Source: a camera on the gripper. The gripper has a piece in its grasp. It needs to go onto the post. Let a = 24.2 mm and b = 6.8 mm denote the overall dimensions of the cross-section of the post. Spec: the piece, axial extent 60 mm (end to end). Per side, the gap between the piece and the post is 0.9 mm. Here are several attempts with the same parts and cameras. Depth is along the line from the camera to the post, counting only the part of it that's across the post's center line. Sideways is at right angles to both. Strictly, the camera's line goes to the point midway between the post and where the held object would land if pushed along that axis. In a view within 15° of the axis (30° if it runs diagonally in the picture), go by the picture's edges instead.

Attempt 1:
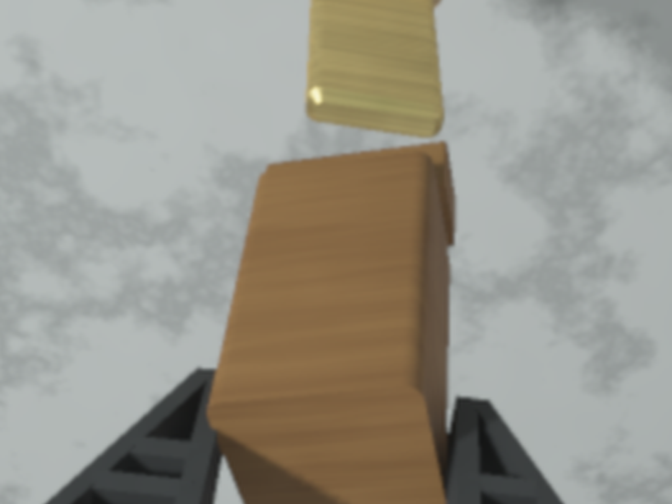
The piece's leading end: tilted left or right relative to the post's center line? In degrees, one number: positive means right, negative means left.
4

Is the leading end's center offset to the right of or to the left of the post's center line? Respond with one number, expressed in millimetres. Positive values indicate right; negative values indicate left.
-2.4

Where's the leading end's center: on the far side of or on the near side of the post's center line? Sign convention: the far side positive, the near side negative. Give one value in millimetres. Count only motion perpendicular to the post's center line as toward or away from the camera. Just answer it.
-0.6
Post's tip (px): (375, 119)

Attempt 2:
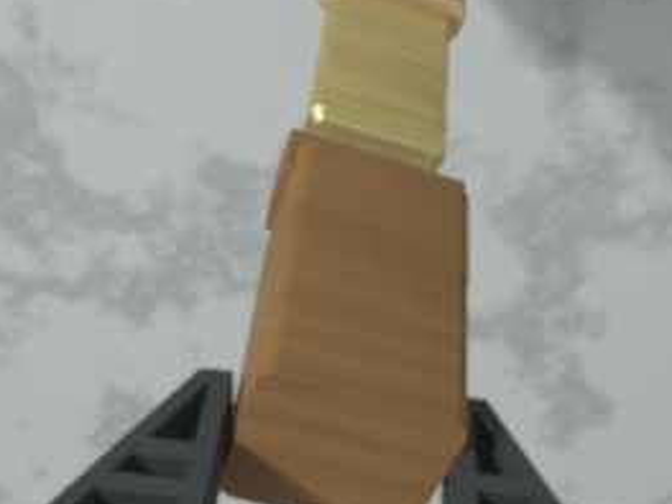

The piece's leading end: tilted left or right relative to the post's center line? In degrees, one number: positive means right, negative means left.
0

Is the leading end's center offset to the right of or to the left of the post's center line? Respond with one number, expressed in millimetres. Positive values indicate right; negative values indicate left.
-0.4

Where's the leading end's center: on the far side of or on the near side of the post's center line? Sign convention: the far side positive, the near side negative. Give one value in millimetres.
0.3
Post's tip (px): (374, 146)

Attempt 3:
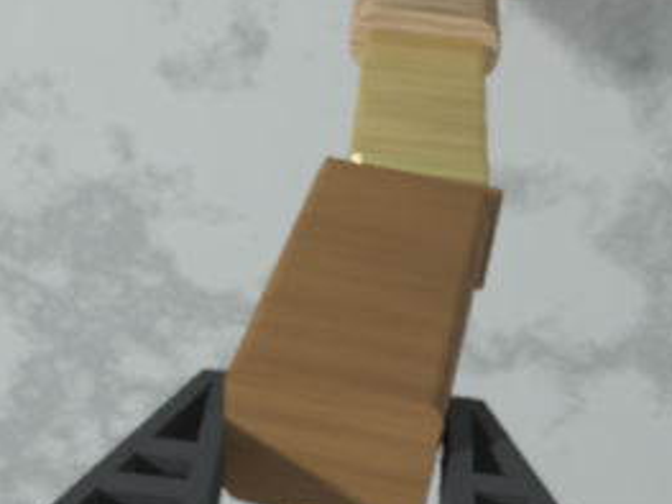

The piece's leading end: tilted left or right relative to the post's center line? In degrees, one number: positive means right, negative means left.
8

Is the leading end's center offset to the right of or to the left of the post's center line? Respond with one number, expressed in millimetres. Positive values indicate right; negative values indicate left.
-1.1

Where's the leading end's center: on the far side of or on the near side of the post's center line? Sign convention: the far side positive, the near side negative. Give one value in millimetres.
-2.1
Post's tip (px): (417, 182)

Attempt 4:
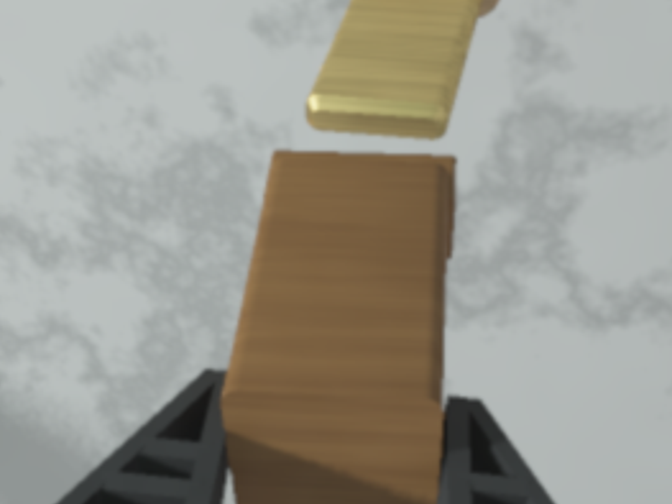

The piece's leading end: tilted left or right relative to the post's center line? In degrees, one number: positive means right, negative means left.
-7

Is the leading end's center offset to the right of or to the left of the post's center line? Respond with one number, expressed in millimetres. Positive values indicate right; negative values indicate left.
1.7

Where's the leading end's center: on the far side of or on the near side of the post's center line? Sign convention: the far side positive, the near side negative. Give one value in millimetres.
2.9
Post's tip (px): (373, 123)

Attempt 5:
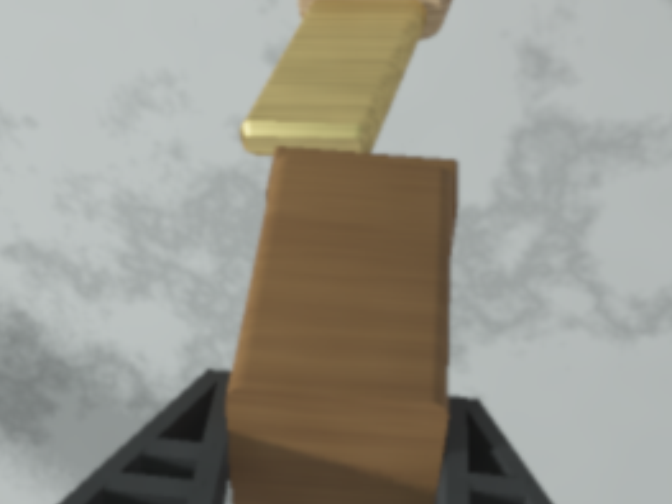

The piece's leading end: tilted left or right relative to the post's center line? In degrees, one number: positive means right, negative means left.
-9

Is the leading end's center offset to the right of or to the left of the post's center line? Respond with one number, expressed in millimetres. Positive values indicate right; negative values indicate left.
11.9

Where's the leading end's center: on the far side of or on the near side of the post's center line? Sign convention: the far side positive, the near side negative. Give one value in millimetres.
-9.1
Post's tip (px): (302, 145)

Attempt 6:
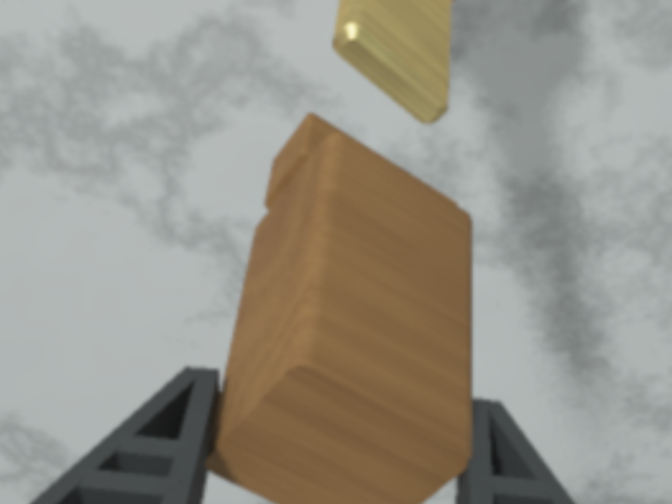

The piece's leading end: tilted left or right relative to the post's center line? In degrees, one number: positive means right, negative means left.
0

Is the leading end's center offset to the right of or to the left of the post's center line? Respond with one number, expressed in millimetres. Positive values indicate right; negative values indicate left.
-2.3

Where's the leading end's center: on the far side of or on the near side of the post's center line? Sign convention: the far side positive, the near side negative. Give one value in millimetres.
3.3
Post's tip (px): (390, 80)

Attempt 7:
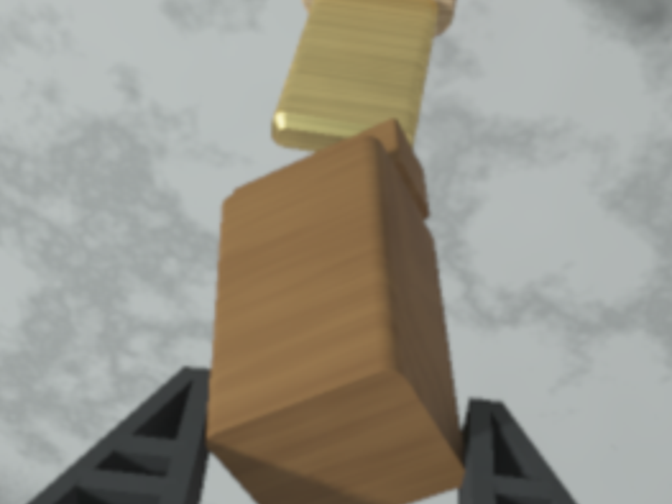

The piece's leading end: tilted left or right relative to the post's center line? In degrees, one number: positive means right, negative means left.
-10

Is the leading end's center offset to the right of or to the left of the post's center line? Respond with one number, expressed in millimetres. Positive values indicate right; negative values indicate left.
-0.4
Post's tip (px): (340, 144)

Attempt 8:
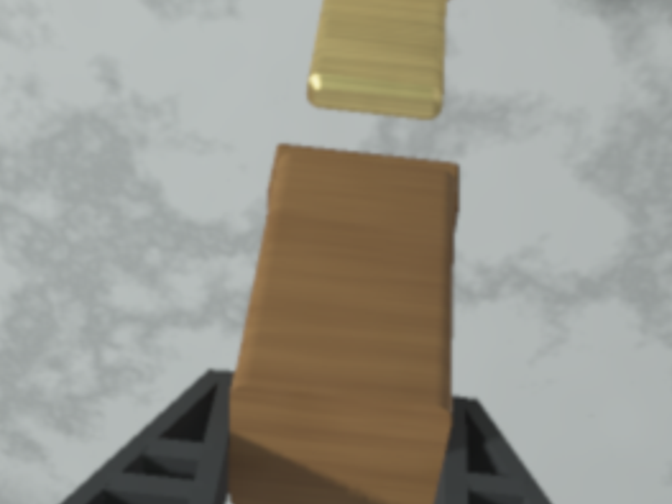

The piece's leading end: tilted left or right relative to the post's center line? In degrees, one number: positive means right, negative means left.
0

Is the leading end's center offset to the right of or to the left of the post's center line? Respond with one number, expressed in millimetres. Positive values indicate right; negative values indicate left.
0.0

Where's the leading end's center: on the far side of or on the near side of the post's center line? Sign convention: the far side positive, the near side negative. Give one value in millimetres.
0.0
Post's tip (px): (374, 102)
